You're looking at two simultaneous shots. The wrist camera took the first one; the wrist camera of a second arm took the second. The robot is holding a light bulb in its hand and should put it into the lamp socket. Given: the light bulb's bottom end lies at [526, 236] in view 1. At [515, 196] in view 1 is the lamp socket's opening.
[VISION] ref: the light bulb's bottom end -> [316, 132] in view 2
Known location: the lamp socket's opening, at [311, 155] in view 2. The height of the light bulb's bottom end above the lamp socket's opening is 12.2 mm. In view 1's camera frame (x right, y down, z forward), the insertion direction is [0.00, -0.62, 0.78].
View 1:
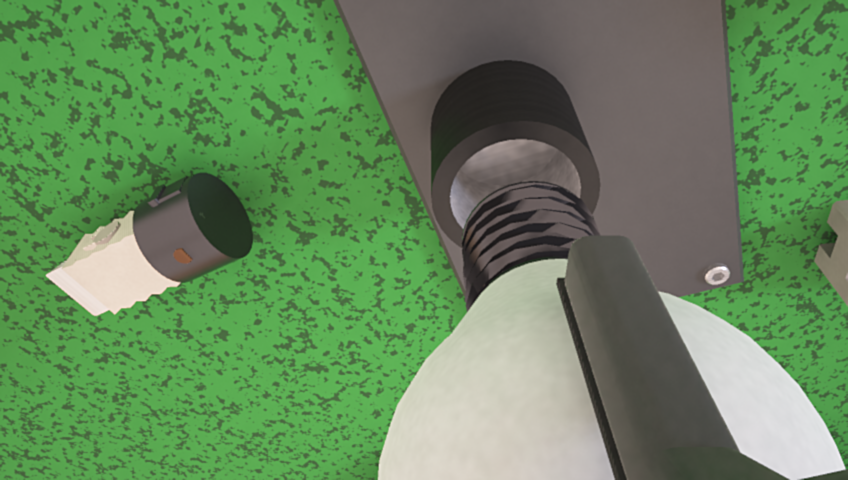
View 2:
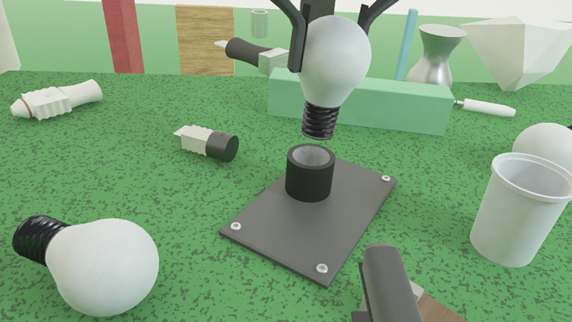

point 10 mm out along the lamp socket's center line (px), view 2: [313, 138]

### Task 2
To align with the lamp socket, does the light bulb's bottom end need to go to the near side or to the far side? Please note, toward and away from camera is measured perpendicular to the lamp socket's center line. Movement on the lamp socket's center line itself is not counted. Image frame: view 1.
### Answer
far side

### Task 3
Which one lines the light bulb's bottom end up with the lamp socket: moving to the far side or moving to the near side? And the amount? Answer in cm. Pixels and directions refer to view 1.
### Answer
far side, 0.22 cm
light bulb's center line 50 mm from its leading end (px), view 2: [337, 26]
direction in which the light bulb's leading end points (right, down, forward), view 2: [-0.13, 0.85, 0.50]
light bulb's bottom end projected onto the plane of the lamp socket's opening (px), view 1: [515, 183]
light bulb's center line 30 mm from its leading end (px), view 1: [576, 426]
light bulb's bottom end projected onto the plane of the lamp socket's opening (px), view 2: [314, 154]

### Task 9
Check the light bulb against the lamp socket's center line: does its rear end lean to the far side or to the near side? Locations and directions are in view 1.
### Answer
near side

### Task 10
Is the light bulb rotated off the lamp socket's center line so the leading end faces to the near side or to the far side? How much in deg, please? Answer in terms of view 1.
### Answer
far side, 5°
